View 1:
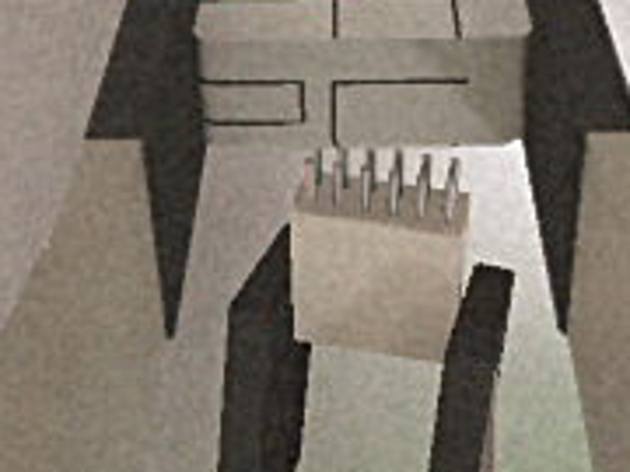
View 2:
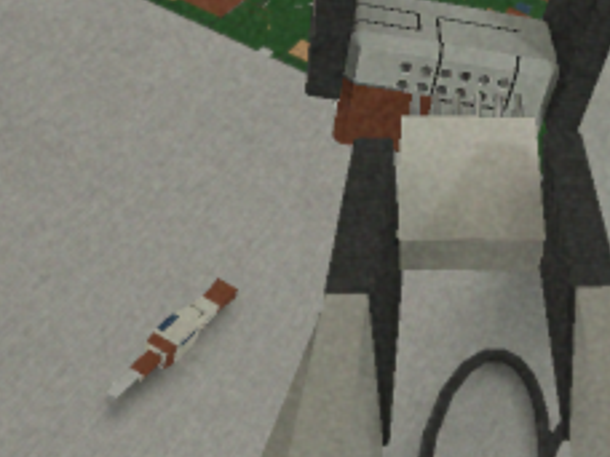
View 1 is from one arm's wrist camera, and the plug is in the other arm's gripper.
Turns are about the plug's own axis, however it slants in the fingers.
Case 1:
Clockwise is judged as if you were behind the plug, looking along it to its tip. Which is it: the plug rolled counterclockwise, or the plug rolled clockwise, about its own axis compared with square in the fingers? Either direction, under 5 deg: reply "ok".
ok
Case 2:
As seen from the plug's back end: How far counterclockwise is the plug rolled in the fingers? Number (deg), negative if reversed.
-4
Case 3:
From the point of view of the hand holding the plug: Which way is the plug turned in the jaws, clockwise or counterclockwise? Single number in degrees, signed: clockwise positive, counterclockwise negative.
4
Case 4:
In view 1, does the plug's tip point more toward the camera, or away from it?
toward
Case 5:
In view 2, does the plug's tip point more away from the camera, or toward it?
away
